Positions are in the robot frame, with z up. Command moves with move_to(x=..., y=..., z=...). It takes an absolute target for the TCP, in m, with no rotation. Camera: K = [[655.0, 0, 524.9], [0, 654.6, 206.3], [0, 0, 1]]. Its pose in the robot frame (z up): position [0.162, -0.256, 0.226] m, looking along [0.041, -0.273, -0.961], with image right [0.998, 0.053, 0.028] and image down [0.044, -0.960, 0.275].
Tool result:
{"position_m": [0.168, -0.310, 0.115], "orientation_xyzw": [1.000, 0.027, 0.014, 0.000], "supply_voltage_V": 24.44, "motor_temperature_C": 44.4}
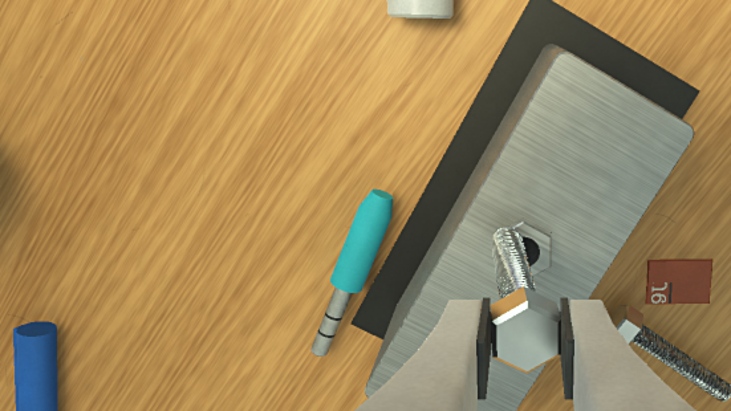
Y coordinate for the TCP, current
-0.310 m
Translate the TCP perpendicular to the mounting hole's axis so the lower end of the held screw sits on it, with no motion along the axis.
move_to(x=0.173, y=-0.314, z=0.115)
